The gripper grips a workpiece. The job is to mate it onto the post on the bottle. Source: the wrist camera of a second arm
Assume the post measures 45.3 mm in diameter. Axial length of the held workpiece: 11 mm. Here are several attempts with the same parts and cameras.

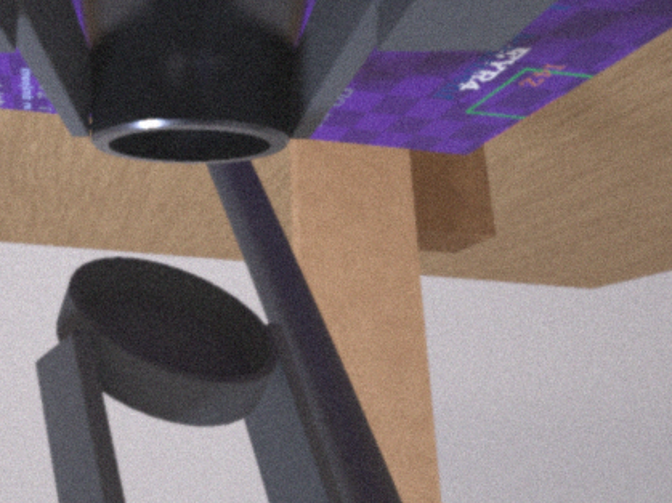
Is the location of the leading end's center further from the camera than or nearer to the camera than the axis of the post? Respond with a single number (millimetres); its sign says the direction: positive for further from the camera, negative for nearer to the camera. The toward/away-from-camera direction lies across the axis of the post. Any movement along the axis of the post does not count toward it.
2.7
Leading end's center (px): (174, 311)
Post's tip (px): (188, 147)

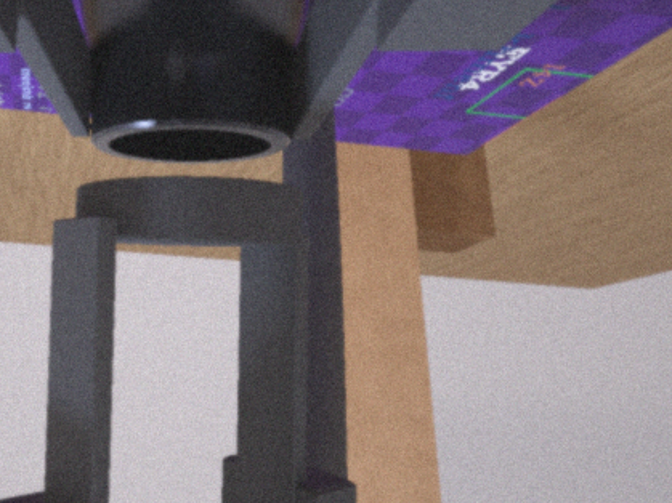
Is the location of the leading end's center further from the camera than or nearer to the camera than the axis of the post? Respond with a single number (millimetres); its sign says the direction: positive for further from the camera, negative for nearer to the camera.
0.0
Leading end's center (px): (187, 192)
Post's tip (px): (188, 147)

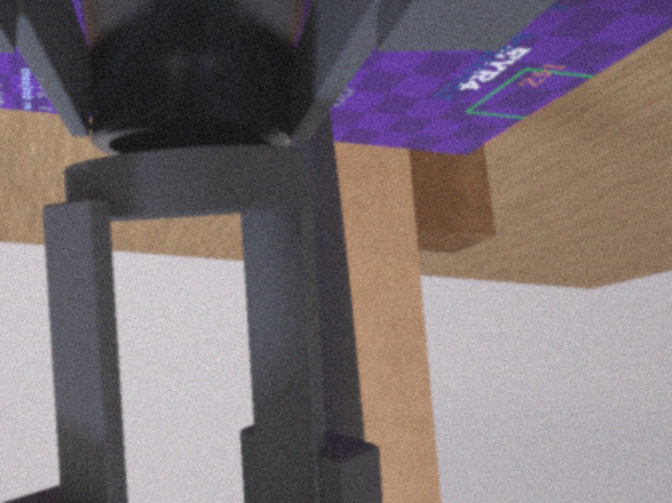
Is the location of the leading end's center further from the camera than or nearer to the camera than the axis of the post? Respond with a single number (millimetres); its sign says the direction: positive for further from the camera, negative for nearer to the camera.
-8.0
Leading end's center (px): (180, 163)
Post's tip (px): (188, 147)
